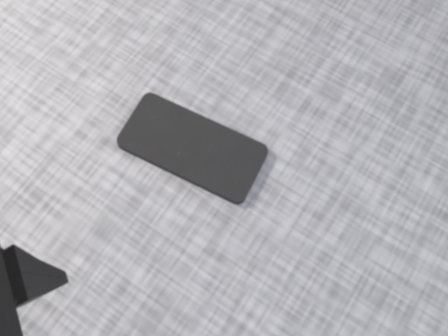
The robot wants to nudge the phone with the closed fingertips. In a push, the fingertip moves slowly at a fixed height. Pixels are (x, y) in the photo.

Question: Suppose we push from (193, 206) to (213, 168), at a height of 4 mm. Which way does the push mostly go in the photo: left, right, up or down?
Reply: up

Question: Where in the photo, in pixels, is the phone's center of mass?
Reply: (192, 146)

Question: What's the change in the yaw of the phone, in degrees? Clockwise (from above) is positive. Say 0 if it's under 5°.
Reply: -17
